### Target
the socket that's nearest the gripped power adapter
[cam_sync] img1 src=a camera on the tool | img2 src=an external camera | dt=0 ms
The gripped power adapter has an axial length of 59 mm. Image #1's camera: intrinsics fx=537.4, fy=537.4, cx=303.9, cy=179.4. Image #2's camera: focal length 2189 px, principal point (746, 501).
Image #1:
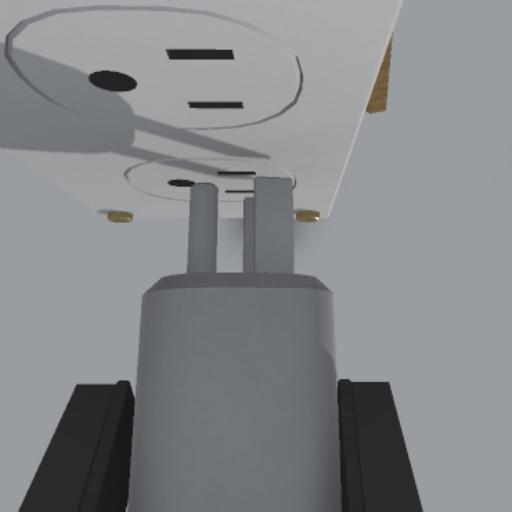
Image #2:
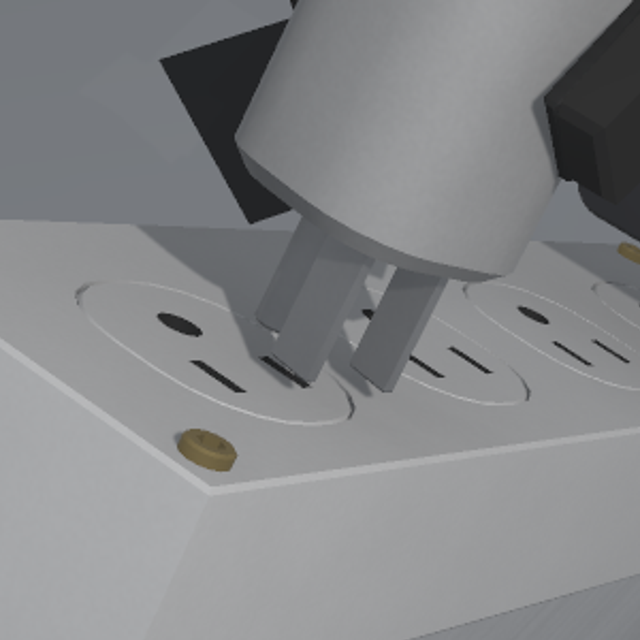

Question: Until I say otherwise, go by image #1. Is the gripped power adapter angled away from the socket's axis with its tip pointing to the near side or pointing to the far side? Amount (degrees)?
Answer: far side, 1°
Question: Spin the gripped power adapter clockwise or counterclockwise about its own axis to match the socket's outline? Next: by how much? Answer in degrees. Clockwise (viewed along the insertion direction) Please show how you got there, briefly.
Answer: Across its tip, its midline runs from (191, 184) to (283, 189)
Matched to the socket, that would run from (191, 187) to (284, 186)
So it's rolled about 12° clockwise
Final answer: counterclockwise, 12°
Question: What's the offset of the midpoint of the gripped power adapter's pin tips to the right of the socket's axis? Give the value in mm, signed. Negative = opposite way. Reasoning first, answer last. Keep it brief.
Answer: Tip at (238, 187), socket at (212, 183)
Gap along the axis ≈ 2.9 mm
Pushed straight in, it lands at (238, 171)
Its miss has a component of 25.5 px right
Scale that way ≈ 5.46 px/mm
Offset = 25.5 / 5.46 = 4.7 mm
Final answer: 4.7
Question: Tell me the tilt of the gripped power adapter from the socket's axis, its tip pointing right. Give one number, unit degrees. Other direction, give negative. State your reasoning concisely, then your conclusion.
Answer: Tip at (238, 187)
30 mm back along its center line: (235, 366)
If it were straight, that would be at (233, 366)
The difference has a component of 1.8 px right
At about 6.27 px/mm, that's 1.8 / 6.27 = 0.3 mm
Its tail end leans asin(0.3 / 30) = 1° that way, so its tip points left
Final answer: -1
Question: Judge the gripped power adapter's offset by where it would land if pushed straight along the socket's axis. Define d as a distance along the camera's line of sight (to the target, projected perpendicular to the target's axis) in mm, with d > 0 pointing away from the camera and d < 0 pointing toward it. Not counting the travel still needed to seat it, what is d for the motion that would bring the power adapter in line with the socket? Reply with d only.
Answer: 8.0
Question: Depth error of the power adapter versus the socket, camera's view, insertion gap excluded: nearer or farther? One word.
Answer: nearer
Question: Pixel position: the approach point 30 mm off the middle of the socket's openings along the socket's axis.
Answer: (206, 347)
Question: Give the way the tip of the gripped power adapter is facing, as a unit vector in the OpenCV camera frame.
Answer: [-0.02, -0.95, 0.31]
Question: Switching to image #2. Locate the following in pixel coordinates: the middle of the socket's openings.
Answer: (218, 350)
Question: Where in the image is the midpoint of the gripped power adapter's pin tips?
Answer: (303, 352)
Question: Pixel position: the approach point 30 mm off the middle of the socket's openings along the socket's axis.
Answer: (326, 110)
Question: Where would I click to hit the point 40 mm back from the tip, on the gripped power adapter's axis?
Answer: (458, 36)
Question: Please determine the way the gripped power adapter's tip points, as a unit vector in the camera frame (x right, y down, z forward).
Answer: [-0.48, 0.84, 0.25]
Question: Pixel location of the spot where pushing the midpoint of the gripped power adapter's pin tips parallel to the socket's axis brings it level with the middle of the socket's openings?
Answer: (293, 373)
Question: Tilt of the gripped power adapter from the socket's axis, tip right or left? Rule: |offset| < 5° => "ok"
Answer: ok
